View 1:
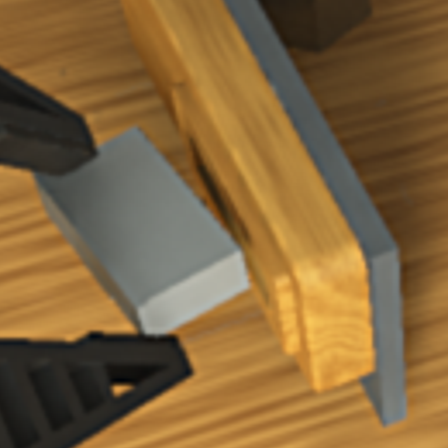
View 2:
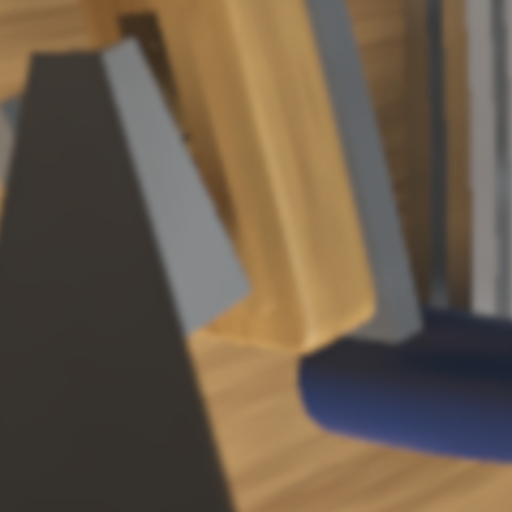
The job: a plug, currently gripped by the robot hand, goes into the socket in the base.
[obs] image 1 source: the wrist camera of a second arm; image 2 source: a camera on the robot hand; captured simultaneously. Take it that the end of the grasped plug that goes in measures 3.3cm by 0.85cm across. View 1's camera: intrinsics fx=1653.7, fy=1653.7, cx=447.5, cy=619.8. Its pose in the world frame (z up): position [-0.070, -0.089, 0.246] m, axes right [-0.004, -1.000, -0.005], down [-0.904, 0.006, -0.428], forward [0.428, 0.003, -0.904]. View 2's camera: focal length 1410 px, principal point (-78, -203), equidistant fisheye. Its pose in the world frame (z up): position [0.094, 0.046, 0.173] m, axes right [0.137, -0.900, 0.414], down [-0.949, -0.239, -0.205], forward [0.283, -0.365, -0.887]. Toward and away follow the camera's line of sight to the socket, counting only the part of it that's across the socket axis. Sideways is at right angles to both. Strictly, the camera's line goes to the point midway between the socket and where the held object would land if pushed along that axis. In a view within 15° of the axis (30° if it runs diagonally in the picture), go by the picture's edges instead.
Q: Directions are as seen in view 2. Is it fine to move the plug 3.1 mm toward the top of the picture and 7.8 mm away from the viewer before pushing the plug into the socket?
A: Not yet. Swing the plug's tail end 9° toward the top of the picture, pivoting on its leading end. Roll it 5° clockwise, as seen from its tail end. Then make that move, and slide it straight in.
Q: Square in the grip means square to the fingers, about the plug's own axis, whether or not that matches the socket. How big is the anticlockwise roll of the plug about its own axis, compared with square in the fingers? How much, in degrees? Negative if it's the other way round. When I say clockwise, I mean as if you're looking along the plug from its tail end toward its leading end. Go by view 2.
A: +27
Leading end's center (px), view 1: (193, 204)
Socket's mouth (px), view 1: (229, 221)
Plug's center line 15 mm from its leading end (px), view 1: (111, 248)
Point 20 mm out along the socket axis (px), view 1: (114, 263)
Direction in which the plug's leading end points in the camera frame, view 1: [0.82, -0.51, 0.24]
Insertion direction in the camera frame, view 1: [0.90, -0.39, 0.18]
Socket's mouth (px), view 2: (170, 143)
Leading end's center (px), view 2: (176, 168)
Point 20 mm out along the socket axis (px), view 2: (33, 196)
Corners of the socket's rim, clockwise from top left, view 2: (115, 15), (156, 9), (224, 274), (181, 268)
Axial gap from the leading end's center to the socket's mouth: 5.4 mm
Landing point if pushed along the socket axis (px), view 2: (212, 154)
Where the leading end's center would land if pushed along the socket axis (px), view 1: (225, 193)
